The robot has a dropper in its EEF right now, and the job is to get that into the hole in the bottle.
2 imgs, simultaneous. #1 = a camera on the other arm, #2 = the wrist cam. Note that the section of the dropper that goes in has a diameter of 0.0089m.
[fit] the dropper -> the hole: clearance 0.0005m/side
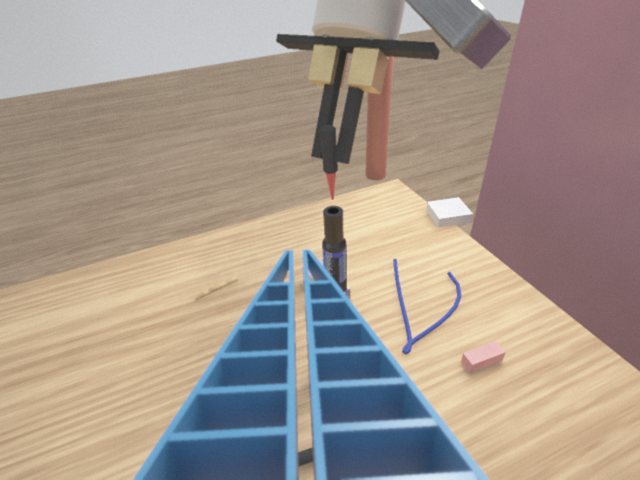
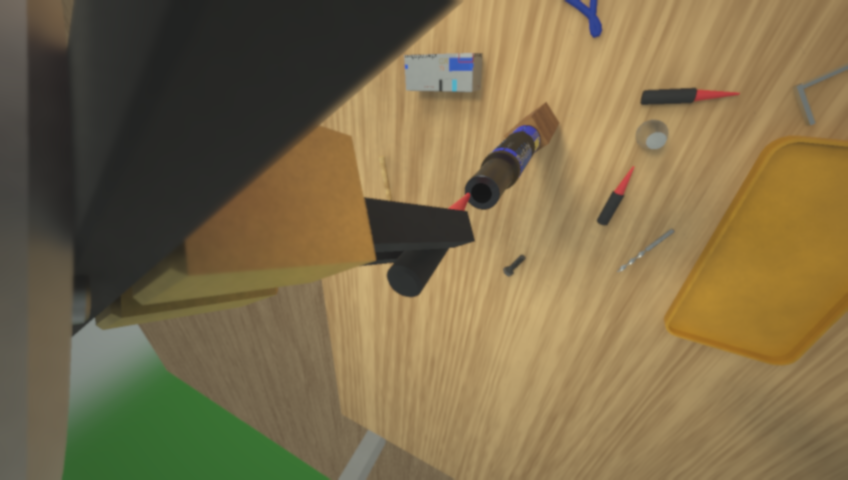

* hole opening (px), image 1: (333, 210)
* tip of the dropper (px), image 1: (332, 199)
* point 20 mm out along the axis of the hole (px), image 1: (332, 189)
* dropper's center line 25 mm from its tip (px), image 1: (330, 172)
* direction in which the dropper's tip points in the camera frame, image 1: [0.09, 0.75, 0.65]
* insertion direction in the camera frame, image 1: [0.06, 0.78, 0.62]
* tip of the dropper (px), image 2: (468, 195)
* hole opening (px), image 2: (481, 193)
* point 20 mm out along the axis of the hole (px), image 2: (466, 210)
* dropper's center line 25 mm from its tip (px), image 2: (448, 222)
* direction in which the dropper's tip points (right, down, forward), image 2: [0.39, -0.51, 0.77]
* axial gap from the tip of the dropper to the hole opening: 8.5 mm
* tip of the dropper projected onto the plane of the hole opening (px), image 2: (474, 188)
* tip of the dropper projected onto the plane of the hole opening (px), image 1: (332, 208)

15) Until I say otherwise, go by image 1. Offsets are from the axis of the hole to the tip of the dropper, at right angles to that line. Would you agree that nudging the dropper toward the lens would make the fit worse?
No

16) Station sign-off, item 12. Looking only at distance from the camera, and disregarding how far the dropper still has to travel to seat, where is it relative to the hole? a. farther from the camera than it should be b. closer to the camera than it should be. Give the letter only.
a

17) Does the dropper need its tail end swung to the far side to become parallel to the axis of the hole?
yes

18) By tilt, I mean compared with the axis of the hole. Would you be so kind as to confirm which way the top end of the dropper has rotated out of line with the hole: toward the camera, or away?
Toward

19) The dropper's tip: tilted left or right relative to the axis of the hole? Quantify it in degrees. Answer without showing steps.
1.5° right

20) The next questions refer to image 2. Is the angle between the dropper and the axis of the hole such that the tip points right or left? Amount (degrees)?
1.7° left

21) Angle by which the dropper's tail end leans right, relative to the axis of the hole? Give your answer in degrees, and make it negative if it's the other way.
1.7

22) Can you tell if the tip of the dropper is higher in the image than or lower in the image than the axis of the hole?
higher

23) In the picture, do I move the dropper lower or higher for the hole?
Move it lower in the picture.
